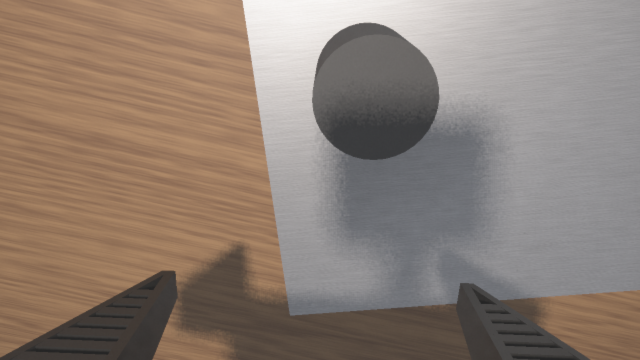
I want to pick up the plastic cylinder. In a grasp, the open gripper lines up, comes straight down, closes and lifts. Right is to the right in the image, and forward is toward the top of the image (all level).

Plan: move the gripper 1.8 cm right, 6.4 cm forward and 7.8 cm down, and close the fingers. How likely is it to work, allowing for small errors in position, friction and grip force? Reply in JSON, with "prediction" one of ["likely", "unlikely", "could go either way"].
{"prediction": "could go either way"}

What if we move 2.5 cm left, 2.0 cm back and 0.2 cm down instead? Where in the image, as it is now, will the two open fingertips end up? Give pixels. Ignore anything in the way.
(107, 332) and (371, 343)
